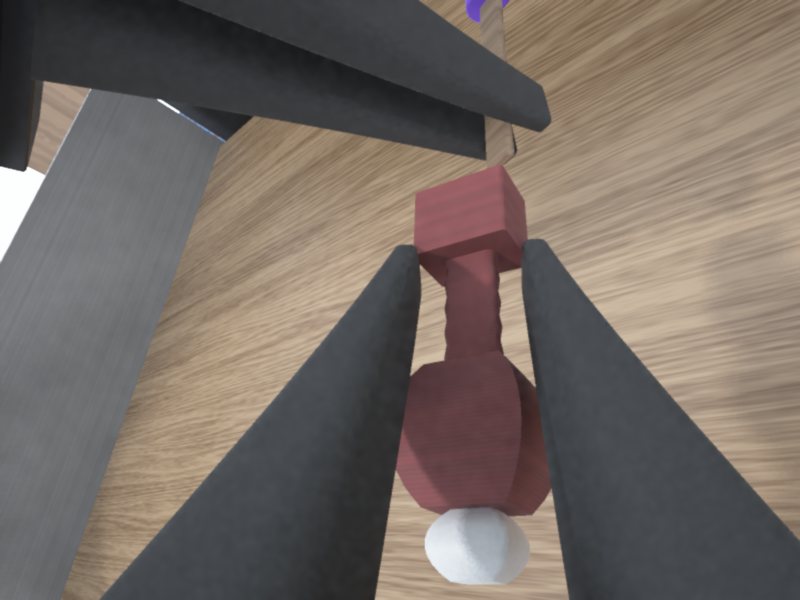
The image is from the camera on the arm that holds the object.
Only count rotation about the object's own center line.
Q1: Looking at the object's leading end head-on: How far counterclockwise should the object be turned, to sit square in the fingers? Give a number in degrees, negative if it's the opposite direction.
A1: +23
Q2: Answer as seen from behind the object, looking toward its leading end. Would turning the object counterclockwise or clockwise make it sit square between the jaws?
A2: clockwise
